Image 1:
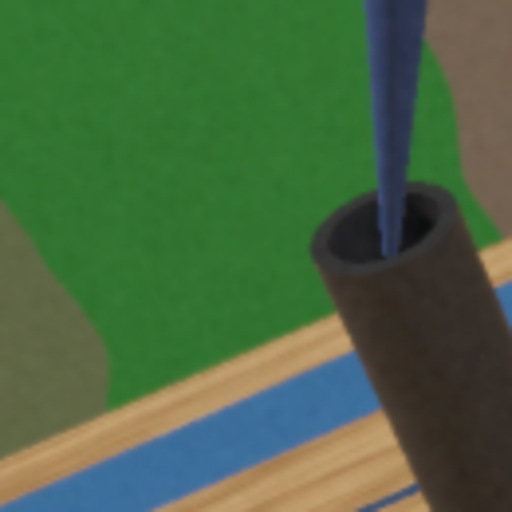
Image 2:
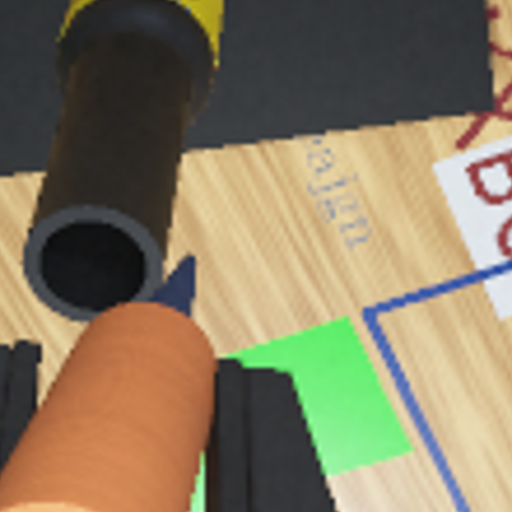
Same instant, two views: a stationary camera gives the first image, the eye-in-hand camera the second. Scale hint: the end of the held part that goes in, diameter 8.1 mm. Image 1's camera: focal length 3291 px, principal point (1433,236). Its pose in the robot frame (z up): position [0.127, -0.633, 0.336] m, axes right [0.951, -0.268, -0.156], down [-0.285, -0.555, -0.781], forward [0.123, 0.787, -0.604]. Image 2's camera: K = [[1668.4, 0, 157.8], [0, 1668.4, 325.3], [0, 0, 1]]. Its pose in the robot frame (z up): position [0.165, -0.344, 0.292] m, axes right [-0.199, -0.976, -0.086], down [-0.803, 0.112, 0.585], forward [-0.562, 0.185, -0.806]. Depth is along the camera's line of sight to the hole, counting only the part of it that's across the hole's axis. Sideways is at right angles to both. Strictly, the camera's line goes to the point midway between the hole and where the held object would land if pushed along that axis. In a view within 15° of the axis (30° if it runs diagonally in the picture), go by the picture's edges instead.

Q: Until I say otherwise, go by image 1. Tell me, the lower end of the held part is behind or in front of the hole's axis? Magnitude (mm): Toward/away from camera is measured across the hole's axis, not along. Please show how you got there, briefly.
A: Image 1: tip at (390,253), hole at (384,227)
Image 2: tip at (189,260), hole at (92,266)
Let g be the gap along the axis, d the offset away from image 1's camera, and s the offset to the right in image 1
s ≈ -0.5 mm
In image 1 it looks -2.9 mm out along the axis: 0.85 g + 0.53 d = -2.9
In image 2 it looks 10.9 mm across the axis (right is positive): -0.83 d - 0.56 s = 10.9
Solving: g = 4.6 mm, d = -12.8 mm
Answer: In front, 12.8 mm
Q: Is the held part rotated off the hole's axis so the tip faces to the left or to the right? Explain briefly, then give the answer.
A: Tip at (390,253)
30 mm back along its center line: (395,27)
If it were straight, that would be at (292,34)
The difference has a component of 96.8 px to the right
At about 9.72 px/mm, that's 96.8 / 9.72 = 10.0 mm
Its back end leans asin(10.0 / 30) = 19° that way, so its tip points to the left
Answer: Left
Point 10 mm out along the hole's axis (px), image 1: (353,158)
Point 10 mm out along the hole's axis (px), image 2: (82,314)
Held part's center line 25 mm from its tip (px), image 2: (167,315)
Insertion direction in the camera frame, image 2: [0.09, -0.59, 0.81]
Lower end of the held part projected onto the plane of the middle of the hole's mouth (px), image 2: (192,239)
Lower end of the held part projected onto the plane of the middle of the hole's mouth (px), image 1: (404,284)
